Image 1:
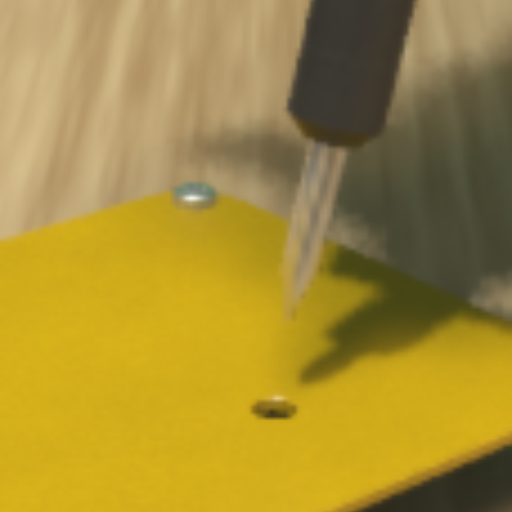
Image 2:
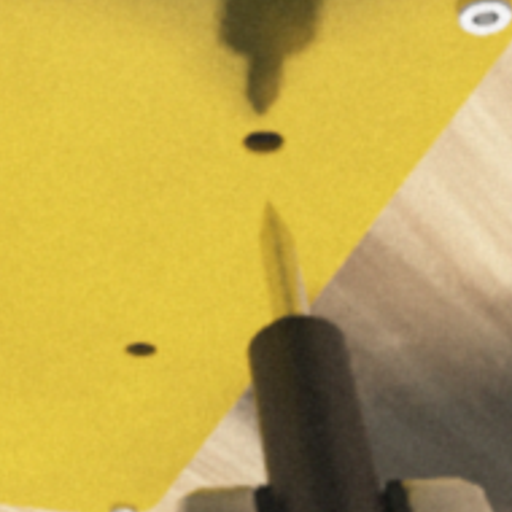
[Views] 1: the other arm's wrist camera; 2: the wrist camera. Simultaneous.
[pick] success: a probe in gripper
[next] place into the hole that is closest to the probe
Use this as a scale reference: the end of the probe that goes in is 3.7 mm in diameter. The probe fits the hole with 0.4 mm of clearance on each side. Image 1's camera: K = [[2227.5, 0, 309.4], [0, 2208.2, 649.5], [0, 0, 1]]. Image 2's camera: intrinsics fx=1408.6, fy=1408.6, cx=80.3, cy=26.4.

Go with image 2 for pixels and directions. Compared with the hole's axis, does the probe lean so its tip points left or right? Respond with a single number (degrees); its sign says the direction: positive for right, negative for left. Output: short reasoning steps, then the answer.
Tip at [268, 201]
30 mm back along its center line: [313, 433]
If it were straight, that would be at [284, 477]
The difference has a component of 30.8 px right
At about 11.03 px/mm, that's 30.8 / 11.03 = 2.8 mm
Its back end leans asin(2.8 / 30) = 5° that way, so its tip points left
=> -5
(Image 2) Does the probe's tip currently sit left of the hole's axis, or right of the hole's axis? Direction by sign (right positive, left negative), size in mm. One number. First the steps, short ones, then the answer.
Tip at [268, 201], hole at [263, 143]
Gap along the axis ≈ 8.7 mm
Pushed straight in, it lands at [264, 134]
Its miss has a component of 1.9 px right
Scale that way ≈ 9.07 px/mm
Offset = 1.9 / 9.07 = 0.2 mm
=> 0.2
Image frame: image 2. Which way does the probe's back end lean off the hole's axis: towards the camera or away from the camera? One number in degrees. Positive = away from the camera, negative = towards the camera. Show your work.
If it were straight, the probe would be seen about 59° from end-on
It's seen about 44° from end-on
Its back end leans 59 - 44 = 15° towards the camera, so its tip points away from the camera
=> -15
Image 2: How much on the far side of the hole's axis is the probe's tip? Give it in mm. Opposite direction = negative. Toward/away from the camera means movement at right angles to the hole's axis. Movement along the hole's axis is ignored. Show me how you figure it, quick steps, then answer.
Image 2: tip at [268, 201], hole at [263, 143]
Image 1: tip at [286, 322], hole at [274, 407]
Let g be the gap along the axis, d the offset away from image 2's camera, and s the offset to the right in image 2
s ≈ 0.2 mm
In image 2 it looks 6.2 mm out along the axis: 0.83 g + 0.56 d = 6.2
In image 1 it looks 8.4 mm out along the axis: 0.89 g - 0.41 d - 0.21 s = 8.4
Solving: g = 8.7 mm, d = -1.8 mm
=> -1.8
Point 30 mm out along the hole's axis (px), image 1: [282, 120]
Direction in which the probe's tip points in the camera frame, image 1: [-0.23, 0.90, 0.38]
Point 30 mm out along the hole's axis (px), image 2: [277, 397]
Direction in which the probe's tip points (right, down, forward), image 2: [-0.03, -0.59, 0.80]
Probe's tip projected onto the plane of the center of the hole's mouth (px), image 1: [284, 400]
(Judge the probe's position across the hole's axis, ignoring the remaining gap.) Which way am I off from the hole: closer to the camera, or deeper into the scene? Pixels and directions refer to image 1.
Deeper into the scene.
